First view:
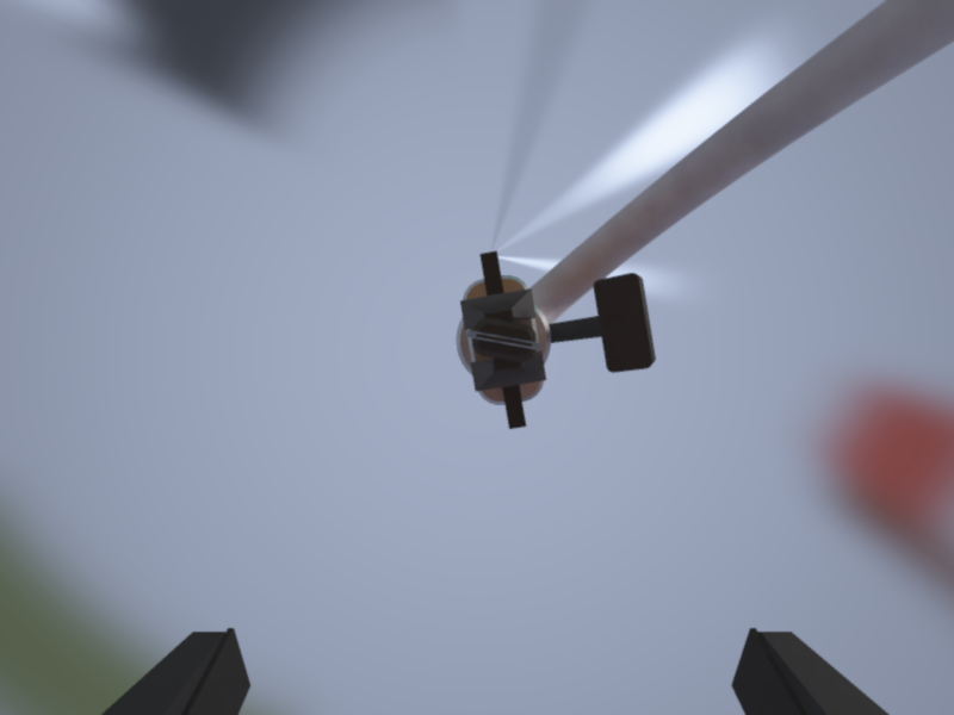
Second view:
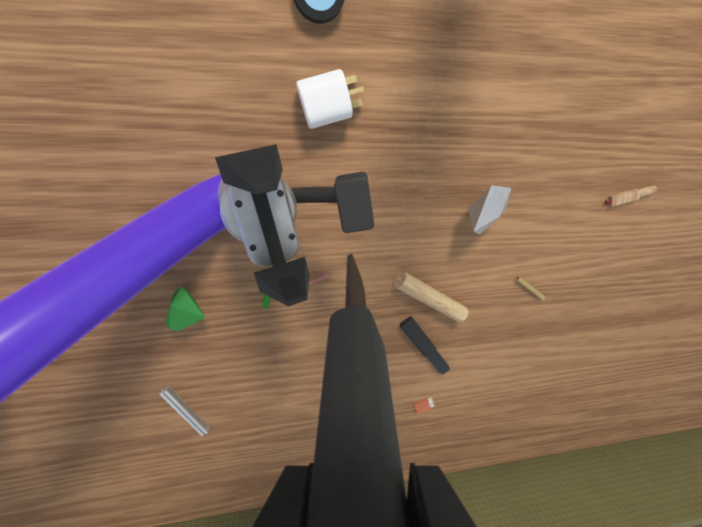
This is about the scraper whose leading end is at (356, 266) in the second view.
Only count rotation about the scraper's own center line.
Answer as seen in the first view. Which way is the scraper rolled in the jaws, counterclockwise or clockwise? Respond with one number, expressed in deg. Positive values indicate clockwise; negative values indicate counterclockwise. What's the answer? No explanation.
20

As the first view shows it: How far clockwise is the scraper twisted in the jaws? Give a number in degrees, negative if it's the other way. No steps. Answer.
20

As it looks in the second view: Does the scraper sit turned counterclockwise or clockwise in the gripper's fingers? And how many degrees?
20 deg counterclockwise
